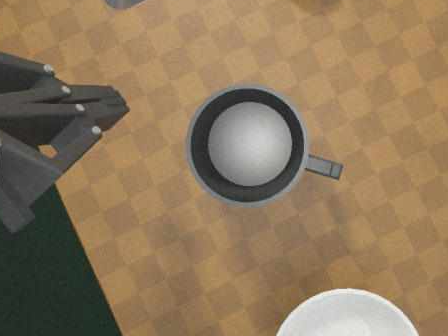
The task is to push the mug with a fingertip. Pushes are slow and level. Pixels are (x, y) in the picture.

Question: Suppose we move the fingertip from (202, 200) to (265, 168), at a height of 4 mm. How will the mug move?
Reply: It slides, and turns counterclockwise by about 20° (seen from above).
